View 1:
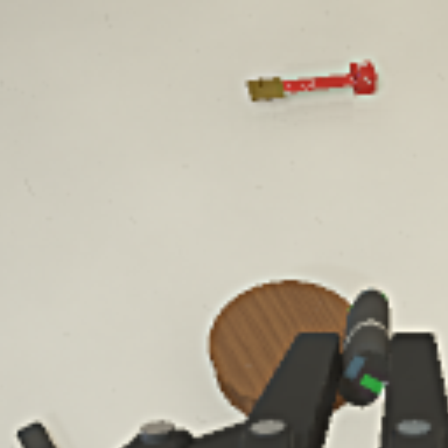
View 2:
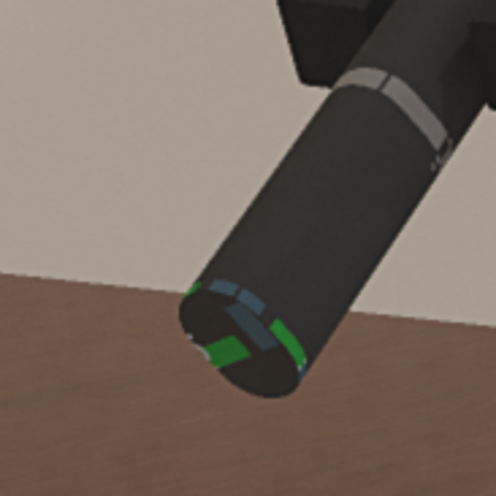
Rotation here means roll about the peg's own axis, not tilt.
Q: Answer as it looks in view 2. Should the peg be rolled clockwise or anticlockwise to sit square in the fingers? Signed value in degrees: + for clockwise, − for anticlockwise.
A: 30

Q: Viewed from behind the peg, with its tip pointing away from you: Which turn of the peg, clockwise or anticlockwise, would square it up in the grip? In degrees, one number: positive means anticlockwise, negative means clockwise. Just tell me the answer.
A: 30

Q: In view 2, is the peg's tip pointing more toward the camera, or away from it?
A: Toward

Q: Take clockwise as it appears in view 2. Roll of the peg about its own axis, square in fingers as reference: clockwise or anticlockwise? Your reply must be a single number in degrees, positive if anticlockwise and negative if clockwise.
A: 30
